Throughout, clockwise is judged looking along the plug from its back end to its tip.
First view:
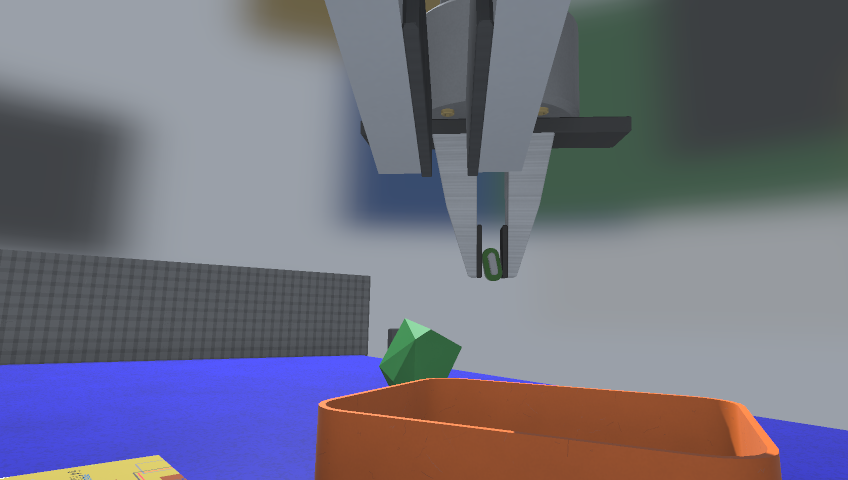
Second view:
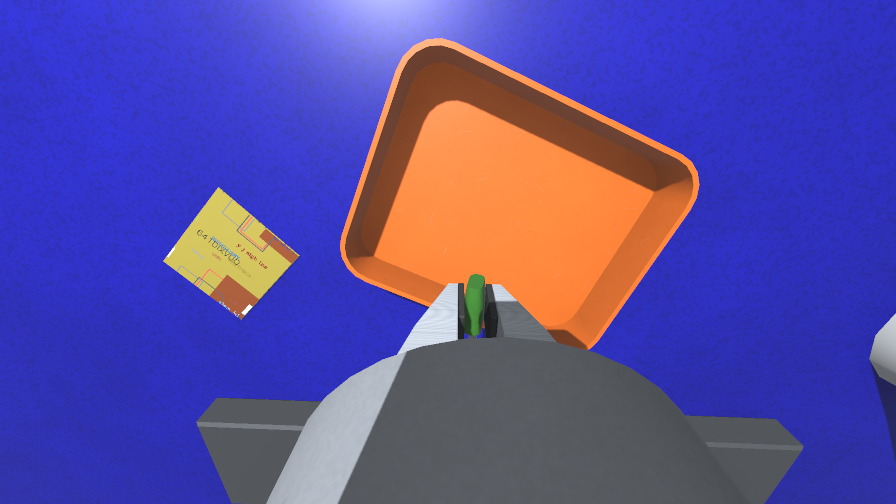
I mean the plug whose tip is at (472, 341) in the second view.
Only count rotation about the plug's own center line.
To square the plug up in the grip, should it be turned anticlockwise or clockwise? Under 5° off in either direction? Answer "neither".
Anticlockwise
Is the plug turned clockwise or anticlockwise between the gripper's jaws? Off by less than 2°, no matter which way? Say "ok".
Clockwise
